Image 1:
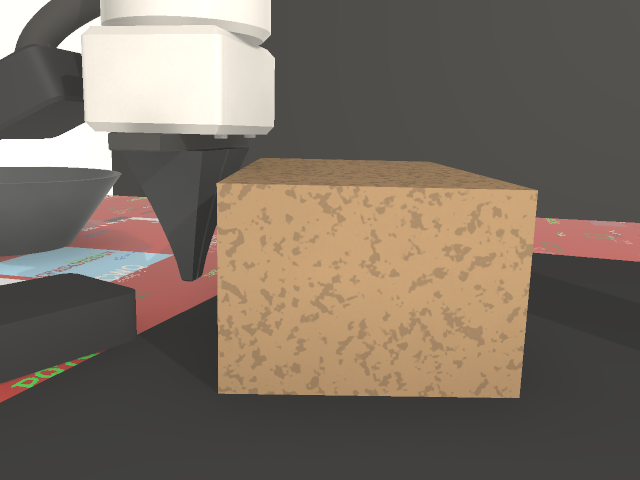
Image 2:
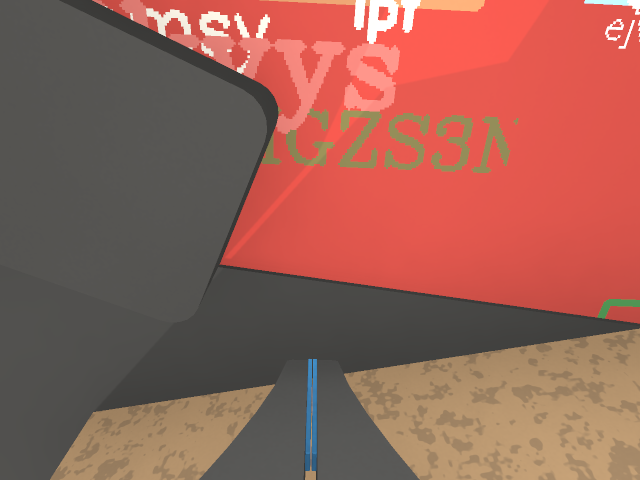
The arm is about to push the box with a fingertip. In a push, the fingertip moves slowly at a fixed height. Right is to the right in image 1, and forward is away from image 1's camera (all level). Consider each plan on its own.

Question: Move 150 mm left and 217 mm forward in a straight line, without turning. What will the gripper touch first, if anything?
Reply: The bowl

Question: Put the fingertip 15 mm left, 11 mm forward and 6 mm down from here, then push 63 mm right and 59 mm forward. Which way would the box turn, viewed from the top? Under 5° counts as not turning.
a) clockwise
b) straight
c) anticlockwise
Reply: a

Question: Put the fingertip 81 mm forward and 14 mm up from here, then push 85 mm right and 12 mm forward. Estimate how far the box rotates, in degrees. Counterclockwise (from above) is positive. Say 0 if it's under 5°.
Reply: -35

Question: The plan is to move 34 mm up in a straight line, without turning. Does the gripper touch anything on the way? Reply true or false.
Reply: false

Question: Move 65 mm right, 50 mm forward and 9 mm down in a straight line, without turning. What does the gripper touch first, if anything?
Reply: The box
